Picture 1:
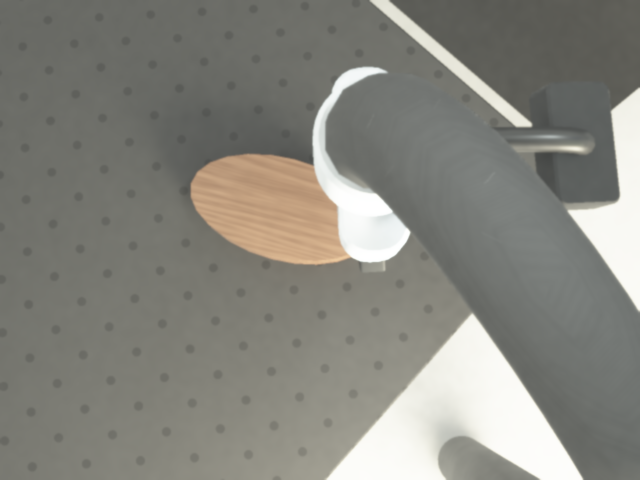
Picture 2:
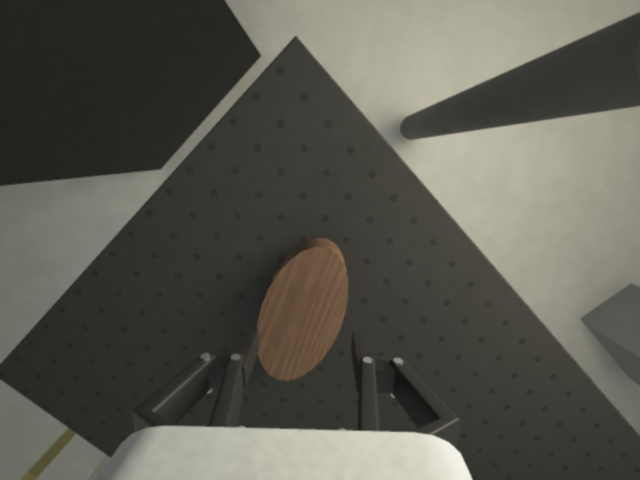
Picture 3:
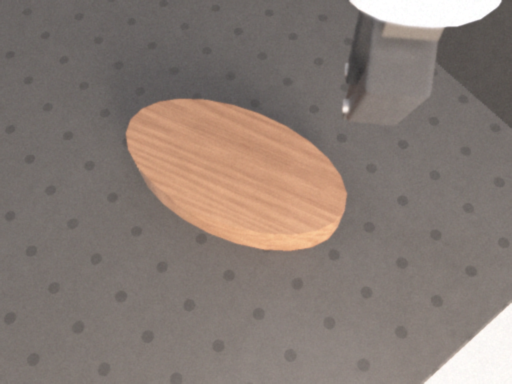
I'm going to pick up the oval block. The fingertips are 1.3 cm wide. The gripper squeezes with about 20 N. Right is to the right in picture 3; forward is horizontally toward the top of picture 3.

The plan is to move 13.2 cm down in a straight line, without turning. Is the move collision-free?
Yes.
